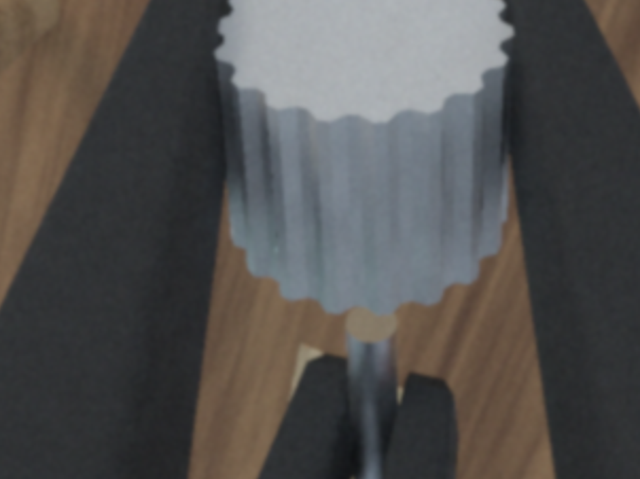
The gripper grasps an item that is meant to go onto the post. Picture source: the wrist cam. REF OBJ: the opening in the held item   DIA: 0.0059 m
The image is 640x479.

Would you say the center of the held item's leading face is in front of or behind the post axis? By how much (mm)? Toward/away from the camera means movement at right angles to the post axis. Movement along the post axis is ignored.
In front, 7 mm

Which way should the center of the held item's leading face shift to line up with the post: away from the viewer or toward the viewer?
Away

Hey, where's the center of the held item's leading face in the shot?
[368, 211]

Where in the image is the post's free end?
[371, 322]

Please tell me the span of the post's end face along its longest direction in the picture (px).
51 px

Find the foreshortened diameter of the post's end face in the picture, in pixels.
39 px

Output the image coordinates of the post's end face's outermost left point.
[345, 323]

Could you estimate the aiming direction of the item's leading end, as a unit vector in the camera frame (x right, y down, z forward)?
[0.03, 0.87, 0.49]

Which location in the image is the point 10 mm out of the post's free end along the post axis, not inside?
[369, 254]

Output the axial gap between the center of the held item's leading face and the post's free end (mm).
22 mm

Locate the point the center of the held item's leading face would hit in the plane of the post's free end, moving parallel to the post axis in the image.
[372, 371]
